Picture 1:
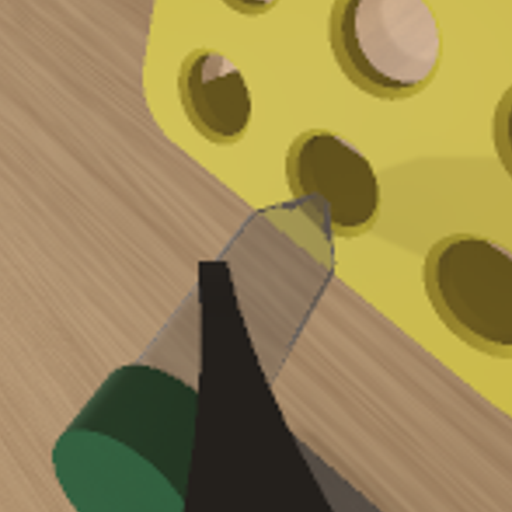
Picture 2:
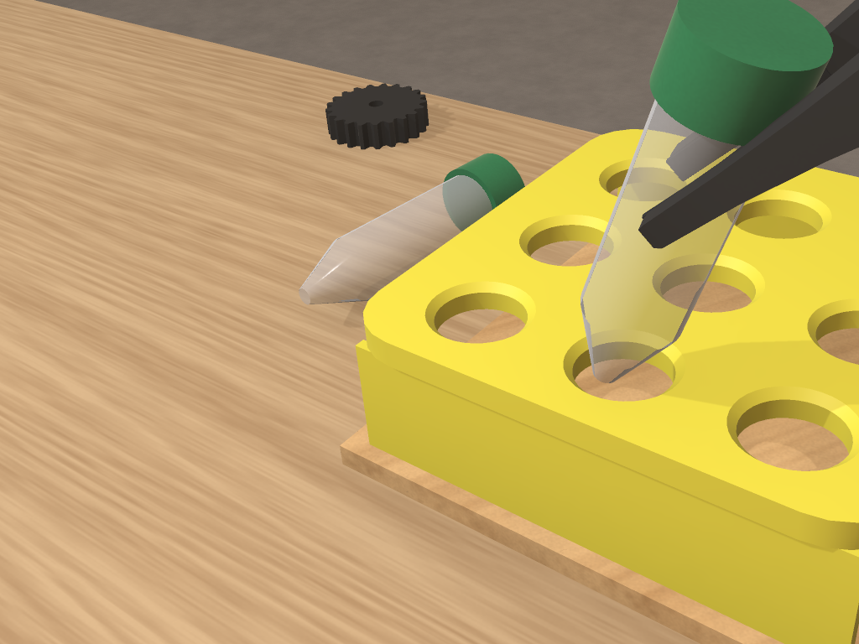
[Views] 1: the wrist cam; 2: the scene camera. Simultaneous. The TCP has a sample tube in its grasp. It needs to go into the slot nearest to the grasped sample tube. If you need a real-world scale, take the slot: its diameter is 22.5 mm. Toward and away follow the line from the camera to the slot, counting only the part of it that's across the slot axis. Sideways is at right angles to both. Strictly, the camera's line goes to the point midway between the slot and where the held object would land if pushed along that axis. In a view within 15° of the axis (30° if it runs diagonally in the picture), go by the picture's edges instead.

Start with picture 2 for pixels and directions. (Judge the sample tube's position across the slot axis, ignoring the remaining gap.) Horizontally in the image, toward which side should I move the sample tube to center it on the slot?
The right.

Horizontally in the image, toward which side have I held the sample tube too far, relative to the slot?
The left.

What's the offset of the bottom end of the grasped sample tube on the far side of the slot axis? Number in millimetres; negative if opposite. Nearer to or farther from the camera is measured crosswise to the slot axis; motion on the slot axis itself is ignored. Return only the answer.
-5.1

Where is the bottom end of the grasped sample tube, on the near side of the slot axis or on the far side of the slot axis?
near side

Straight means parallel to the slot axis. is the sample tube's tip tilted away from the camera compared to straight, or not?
yes

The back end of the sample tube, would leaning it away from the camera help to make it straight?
Yes

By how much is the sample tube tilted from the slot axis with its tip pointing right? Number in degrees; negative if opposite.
-16

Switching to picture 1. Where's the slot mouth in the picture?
[330, 183]

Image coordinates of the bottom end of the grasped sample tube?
[317, 203]

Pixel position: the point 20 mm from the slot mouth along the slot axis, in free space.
[273, 215]

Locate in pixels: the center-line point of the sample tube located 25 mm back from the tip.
[276, 265]

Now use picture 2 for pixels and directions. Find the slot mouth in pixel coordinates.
[623, 363]

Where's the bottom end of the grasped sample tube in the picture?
[605, 373]

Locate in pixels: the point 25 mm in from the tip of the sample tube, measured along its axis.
[640, 292]

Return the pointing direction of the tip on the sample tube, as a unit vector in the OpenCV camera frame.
[-0.17, 0.69, 0.71]

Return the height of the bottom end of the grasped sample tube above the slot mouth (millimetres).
1.0 mm

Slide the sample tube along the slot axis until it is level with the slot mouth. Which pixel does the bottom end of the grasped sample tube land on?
[604, 377]

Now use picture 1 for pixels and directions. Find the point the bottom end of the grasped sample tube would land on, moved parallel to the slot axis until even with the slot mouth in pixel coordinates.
[320, 202]
